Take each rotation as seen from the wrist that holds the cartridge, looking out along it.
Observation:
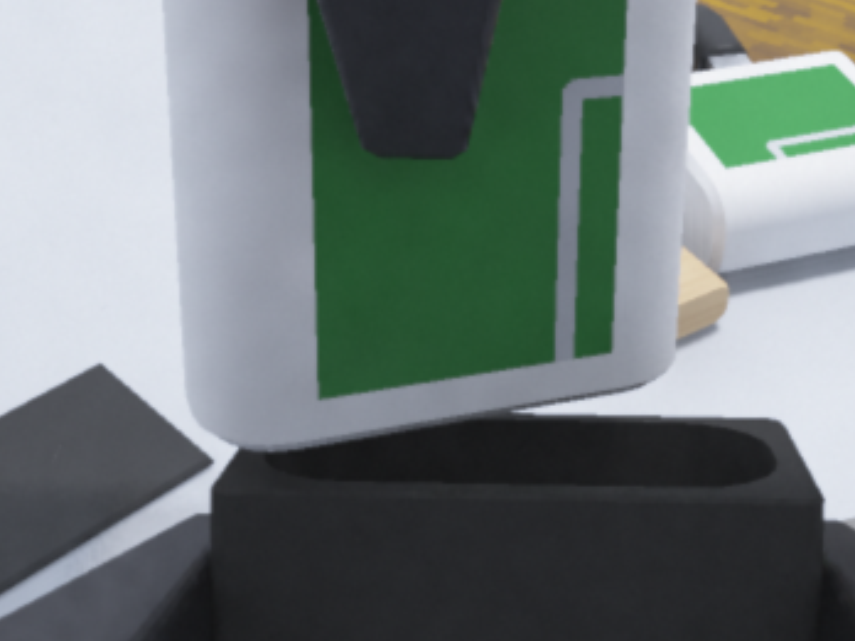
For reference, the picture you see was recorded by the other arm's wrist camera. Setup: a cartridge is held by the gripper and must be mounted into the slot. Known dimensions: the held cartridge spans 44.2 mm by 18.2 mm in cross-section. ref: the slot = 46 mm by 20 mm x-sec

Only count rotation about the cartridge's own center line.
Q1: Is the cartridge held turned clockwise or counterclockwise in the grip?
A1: counterclockwise

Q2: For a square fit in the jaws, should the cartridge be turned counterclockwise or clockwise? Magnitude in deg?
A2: 21.6 deg clockwise
